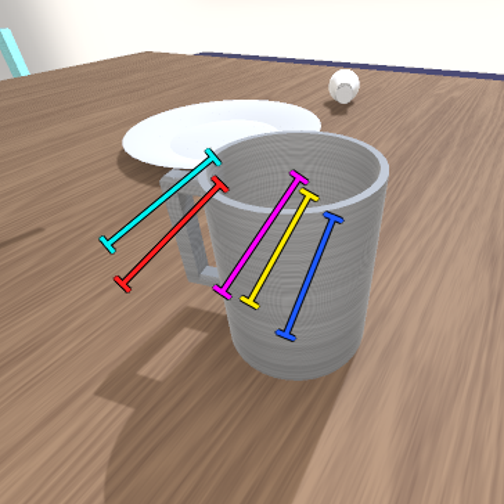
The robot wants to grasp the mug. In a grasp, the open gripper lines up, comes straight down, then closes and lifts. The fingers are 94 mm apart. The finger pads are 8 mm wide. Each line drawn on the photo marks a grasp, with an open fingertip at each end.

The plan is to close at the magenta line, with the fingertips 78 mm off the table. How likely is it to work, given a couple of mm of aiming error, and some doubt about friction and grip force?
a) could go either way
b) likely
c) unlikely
c
